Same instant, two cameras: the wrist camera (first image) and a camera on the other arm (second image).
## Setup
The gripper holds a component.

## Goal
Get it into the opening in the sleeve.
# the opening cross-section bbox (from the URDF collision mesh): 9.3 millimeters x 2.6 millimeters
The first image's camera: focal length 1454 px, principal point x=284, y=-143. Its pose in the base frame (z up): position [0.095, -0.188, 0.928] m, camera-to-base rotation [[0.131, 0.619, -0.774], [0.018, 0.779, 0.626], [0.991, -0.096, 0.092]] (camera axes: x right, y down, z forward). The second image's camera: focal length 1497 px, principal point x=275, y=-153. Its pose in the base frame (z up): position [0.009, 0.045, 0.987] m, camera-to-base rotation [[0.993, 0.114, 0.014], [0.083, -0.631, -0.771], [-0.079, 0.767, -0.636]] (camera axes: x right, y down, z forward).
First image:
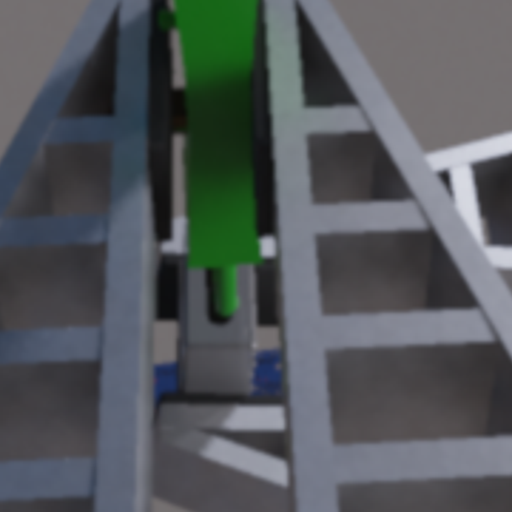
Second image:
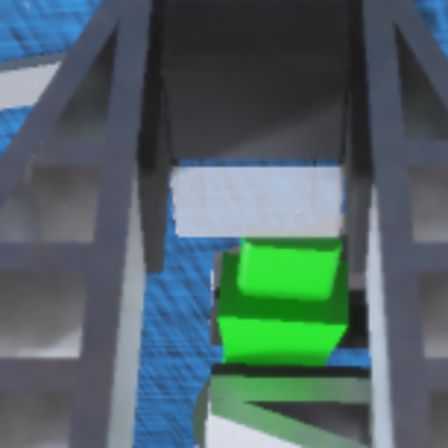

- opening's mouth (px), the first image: x=219, y=280
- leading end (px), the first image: x=224, y=275
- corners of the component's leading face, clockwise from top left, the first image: x=211, y=239, x=230, y=237, x=237, y=313, x=216, y=315
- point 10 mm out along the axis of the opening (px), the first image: x=224, y=221
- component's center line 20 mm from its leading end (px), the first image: x=218, y=132
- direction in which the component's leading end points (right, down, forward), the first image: [0.00, 0.77, 0.64]
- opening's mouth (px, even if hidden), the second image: x=258, y=203
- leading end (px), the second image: x=292, y=239
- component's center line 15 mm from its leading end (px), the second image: x=280, y=311
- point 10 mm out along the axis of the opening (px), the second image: x=259, y=263
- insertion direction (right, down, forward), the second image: [0.00, -0.70, -0.71]
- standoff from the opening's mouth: 6 mm
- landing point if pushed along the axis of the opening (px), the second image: x=292, y=204
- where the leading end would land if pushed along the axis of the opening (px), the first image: x=221, y=307
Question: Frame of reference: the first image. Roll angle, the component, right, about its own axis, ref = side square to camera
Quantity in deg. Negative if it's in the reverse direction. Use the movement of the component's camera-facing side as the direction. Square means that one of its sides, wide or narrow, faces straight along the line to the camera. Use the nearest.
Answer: +2
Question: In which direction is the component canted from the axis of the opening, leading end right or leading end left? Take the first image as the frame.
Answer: right
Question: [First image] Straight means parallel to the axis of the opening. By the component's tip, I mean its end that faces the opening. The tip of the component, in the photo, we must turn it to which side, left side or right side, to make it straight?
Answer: left
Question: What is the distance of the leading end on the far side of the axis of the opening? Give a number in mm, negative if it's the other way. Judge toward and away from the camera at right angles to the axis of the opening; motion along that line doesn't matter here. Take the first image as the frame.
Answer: -3
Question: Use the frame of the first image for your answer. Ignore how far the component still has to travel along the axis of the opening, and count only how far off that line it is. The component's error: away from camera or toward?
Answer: Toward the camera.
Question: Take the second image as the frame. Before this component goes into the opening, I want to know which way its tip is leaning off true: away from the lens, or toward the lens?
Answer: Toward the lens
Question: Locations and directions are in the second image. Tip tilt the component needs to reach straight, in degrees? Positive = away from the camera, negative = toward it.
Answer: +4°
